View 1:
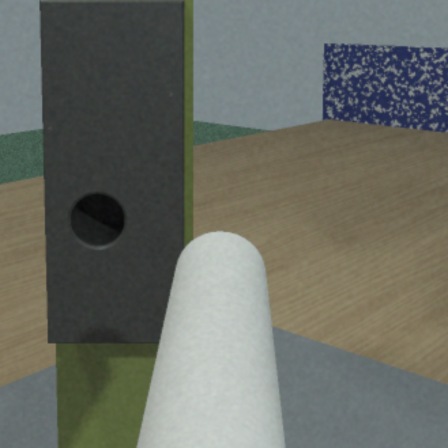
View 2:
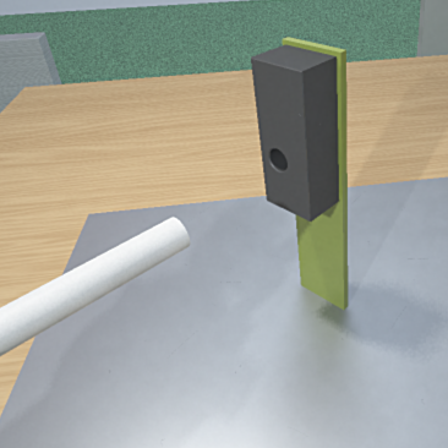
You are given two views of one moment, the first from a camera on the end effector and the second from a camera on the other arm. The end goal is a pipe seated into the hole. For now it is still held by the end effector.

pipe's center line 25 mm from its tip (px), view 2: (127, 261)
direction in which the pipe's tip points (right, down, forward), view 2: [0.67, -0.42, 0.61]
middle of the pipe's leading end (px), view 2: (180, 232)
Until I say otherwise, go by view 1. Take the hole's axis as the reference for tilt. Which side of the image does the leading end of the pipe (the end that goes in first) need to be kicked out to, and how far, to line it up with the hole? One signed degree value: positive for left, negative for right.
3°
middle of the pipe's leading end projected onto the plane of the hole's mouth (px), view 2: (314, 151)
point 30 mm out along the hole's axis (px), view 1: (83, 254)
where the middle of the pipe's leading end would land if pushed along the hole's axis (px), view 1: (207, 164)
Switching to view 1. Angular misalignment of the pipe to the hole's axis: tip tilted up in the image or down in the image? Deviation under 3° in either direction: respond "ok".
ok
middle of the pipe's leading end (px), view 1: (220, 275)
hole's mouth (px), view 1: (97, 220)
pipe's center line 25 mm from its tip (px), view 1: (217, 339)
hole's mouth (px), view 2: (277, 160)
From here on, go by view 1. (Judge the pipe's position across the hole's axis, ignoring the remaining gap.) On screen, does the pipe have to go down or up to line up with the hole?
Down
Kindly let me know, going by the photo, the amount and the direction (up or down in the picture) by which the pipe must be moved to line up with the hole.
Down, 16.0 mm
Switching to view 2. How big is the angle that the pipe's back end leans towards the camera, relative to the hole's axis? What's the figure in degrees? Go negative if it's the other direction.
-3
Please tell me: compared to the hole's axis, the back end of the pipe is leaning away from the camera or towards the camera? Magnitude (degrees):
3° away
